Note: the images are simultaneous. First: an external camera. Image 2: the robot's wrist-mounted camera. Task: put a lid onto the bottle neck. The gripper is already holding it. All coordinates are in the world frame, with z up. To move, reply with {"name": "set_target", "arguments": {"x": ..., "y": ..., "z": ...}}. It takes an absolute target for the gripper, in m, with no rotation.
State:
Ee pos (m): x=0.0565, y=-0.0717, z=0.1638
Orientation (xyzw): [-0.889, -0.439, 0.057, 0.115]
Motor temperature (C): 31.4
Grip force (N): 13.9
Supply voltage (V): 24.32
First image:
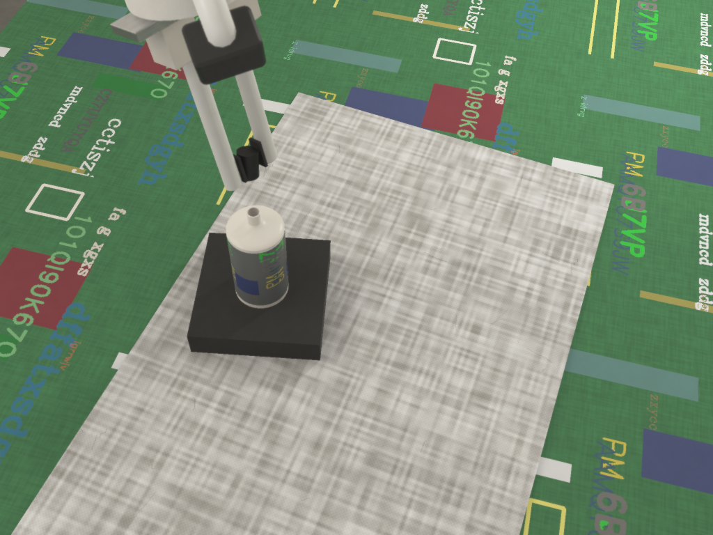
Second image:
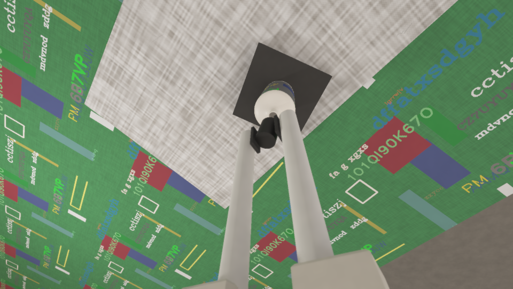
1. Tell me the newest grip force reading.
13.9 N
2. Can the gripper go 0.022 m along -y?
{"name": "set_target", "arguments": {"x": 0.0565, "y": -0.0937, "z": 0.1638}}
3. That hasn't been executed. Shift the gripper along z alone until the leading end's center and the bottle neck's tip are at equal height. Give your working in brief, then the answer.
Now at x=0.0565, y=-0.0717, z=0.1638
Move by x=0.0000, y=0.0000, z=-0.0456
x: 0.0565 + 0.0000 = 0.0565
y: -0.0717 + 0.0000 = -0.0717
z: 0.1638 - 0.0456 = 0.1182
Answer: {"name": "set_target", "arguments": {"x": 0.0565, "y": -0.0717, "z": 0.1182}}
